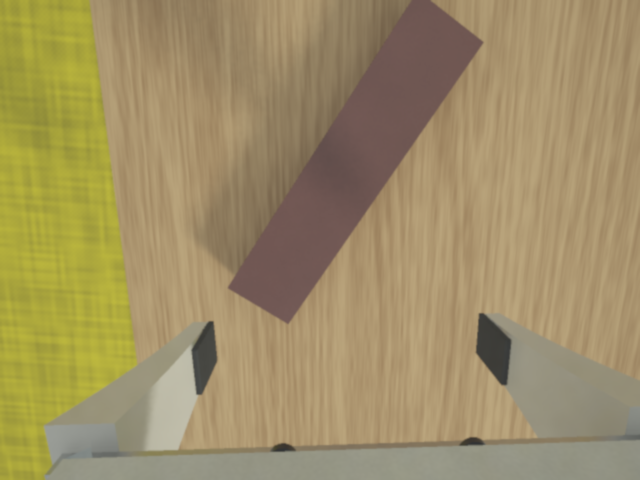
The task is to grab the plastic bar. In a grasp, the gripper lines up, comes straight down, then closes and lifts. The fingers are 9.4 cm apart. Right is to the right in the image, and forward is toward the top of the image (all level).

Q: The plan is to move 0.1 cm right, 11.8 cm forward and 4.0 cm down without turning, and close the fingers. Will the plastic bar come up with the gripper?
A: No

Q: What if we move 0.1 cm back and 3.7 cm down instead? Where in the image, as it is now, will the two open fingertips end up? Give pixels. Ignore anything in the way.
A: (236, 303) and (442, 297)

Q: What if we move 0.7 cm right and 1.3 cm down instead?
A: (241, 324) and (479, 317)

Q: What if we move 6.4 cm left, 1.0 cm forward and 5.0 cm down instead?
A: (105, 271) and (302, 265)

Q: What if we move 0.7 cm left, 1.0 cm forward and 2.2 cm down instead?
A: (211, 291) and (440, 285)

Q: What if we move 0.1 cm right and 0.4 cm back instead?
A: (220, 350) and (479, 342)
